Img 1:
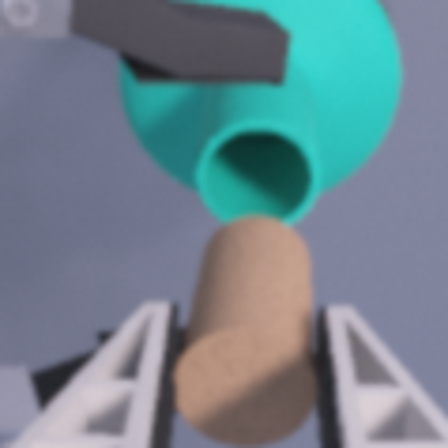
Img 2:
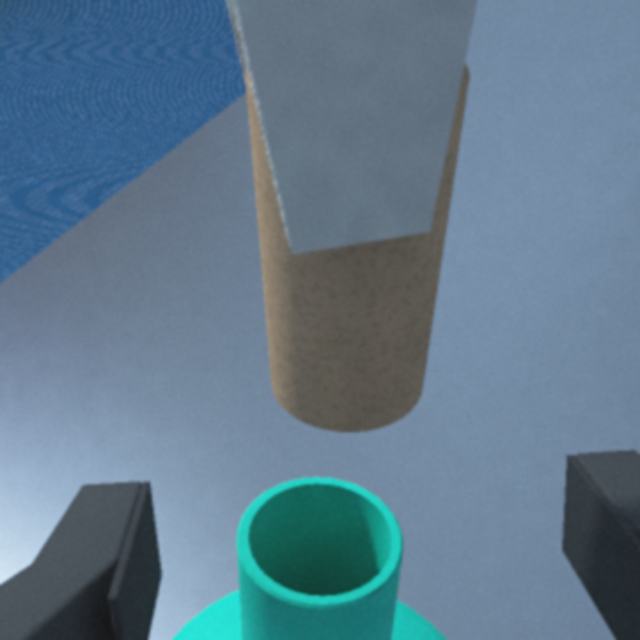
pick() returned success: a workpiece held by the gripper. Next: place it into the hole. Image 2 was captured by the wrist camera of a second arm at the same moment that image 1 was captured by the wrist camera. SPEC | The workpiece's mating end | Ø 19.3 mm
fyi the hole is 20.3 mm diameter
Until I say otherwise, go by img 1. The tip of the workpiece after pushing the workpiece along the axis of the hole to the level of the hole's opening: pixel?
[257, 190]

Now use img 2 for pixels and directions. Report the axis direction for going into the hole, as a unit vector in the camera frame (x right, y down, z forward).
[0.01, 0.79, 0.61]

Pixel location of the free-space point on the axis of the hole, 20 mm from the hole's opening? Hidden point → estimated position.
[324, 432]

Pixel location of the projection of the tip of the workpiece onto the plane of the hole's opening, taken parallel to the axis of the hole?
[337, 535]

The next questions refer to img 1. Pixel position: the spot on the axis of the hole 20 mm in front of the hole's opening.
[257, 228]

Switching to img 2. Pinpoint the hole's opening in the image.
[319, 536]

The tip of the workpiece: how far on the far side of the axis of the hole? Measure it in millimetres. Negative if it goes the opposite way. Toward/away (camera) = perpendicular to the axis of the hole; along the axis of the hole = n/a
0.4

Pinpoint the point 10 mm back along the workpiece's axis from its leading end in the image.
[348, 312]

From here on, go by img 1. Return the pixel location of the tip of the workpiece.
[256, 265]

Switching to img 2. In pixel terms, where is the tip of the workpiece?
[346, 378]

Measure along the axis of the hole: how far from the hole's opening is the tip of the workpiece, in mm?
28.6 mm

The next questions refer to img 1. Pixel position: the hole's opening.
[258, 178]

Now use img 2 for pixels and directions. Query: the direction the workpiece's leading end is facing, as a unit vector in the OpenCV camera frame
[0.03, 0.77, 0.64]

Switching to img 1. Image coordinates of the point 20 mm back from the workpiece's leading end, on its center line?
[250, 326]

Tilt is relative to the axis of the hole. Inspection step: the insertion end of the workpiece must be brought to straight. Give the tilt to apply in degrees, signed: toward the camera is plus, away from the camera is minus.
2°

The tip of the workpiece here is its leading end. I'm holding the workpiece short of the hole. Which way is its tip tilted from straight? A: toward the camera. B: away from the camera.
B
